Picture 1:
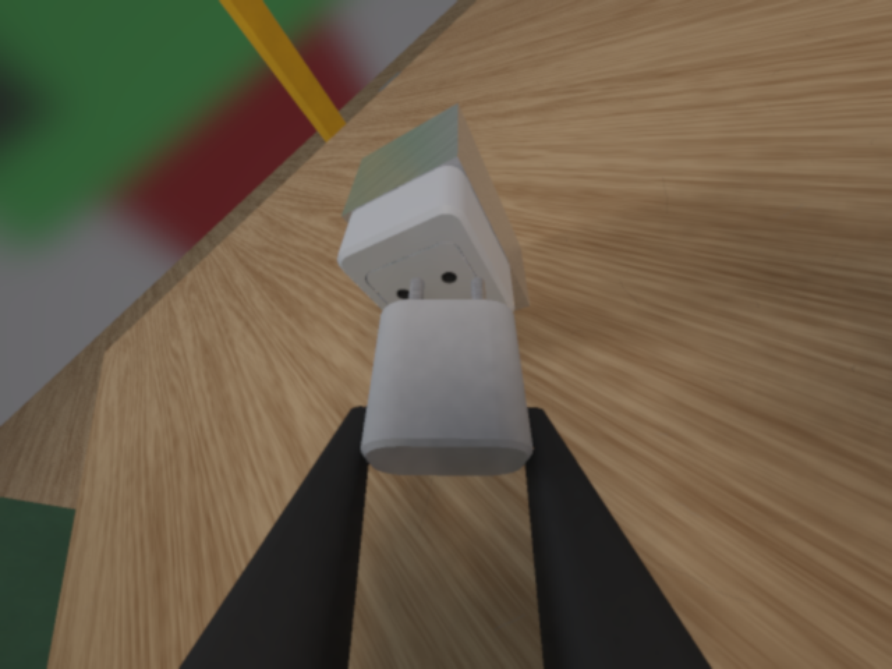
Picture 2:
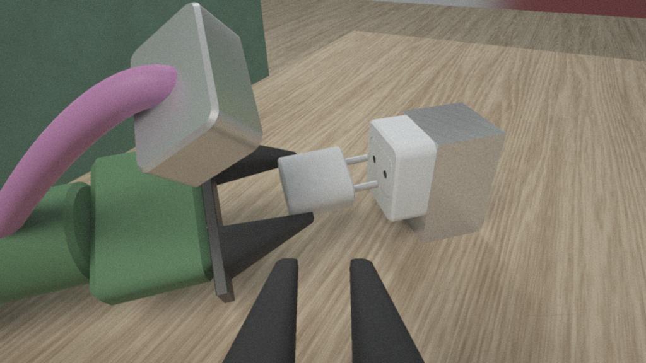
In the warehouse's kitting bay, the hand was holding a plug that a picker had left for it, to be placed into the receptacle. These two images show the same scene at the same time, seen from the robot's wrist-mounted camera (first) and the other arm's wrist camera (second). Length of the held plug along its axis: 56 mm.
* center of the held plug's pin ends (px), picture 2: (372, 170)
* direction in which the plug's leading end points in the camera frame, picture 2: [0.96, -0.20, 0.17]
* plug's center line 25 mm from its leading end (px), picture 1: (447, 346)
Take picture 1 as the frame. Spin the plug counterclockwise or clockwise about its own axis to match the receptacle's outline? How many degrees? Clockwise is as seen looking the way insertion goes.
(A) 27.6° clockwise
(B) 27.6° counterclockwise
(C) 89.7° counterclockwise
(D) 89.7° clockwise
B
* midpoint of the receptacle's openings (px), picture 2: (379, 166)
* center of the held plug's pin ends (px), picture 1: (447, 281)
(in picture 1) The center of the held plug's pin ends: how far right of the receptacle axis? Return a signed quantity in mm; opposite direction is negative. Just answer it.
7.2
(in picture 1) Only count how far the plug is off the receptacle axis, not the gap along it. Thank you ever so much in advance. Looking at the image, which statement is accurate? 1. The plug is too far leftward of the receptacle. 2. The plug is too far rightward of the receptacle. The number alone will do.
2
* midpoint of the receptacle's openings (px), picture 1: (425, 286)
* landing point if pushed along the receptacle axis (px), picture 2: (387, 167)
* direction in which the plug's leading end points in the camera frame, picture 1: [0.01, -0.81, 0.59]
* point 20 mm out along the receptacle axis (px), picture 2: (350, 171)
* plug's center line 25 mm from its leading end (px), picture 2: (334, 178)
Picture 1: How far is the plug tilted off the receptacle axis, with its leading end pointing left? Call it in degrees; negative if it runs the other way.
1.3
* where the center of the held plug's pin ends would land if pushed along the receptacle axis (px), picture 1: (448, 260)
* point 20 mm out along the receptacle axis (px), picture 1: (422, 329)
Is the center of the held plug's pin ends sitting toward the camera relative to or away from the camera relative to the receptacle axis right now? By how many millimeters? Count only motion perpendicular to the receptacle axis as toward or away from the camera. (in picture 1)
12.9 mm toward
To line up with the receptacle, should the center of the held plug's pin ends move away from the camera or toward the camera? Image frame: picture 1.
away
